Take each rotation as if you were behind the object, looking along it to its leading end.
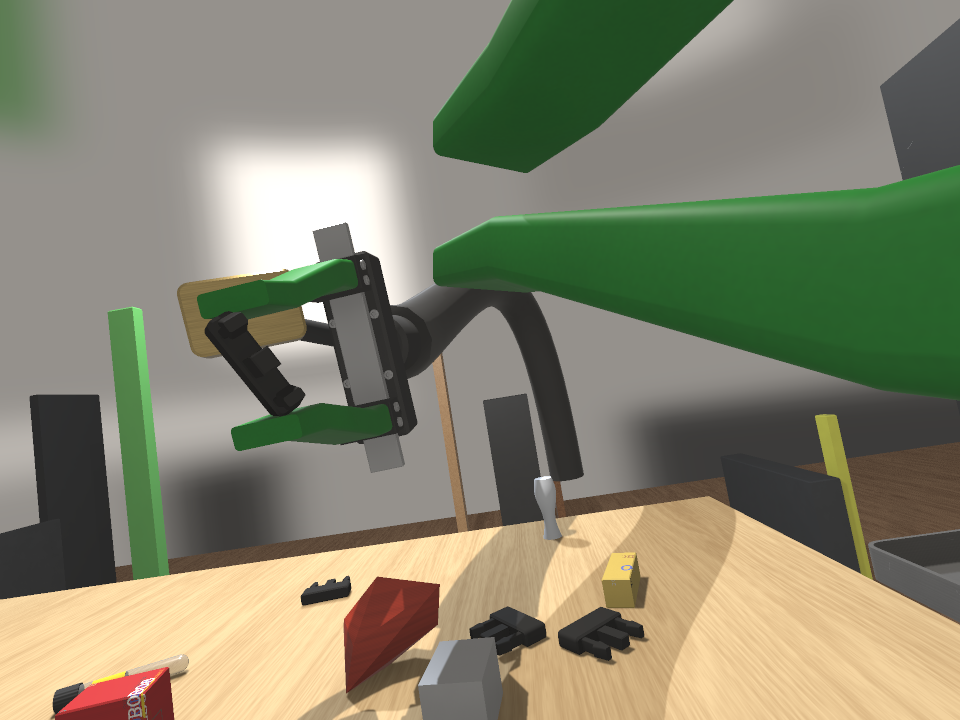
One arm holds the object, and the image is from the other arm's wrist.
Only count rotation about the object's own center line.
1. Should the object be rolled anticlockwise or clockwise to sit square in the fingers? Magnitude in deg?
anticlockwise, 23°
